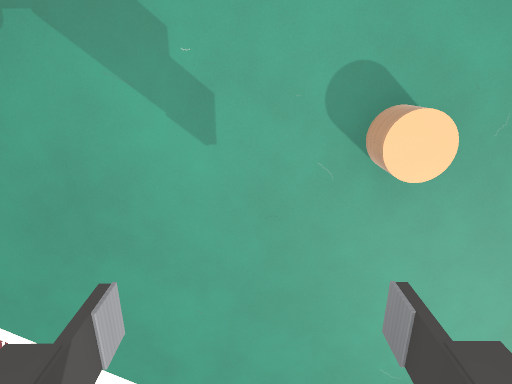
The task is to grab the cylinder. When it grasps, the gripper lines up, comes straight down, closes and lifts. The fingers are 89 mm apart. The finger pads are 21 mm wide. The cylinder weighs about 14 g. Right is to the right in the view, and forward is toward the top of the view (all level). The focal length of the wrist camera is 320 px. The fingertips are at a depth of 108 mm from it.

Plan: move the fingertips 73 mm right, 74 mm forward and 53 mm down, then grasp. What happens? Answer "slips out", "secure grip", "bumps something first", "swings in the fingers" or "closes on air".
closes on air

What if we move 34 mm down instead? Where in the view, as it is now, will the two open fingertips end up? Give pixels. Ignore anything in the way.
(151, 256) and (355, 255)

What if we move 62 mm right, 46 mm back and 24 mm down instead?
(293, 355) and (487, 354)

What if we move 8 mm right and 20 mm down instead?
(161, 274) and (386, 273)
